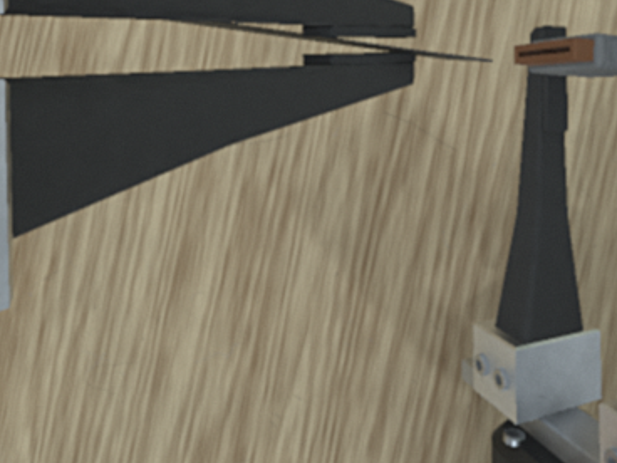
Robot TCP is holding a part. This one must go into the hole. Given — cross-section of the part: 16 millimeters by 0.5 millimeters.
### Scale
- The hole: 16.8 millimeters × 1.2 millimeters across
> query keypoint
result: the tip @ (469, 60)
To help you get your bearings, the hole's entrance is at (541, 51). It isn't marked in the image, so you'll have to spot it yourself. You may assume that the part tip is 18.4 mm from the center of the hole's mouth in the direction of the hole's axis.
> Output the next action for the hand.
Tilt the part's back end 2° down in the image, pivoting on its tip. Twist it 5° counterclockwise, as seen from its back end. Shift the part 3.3 mm up in the image. Then guide it straight in.

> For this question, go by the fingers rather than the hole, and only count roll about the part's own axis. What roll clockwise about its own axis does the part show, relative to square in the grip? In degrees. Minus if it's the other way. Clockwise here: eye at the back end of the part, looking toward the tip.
0
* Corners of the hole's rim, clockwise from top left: (517, 51), (569, 45), (569, 51), (516, 57)
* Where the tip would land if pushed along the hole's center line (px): (541, 67)
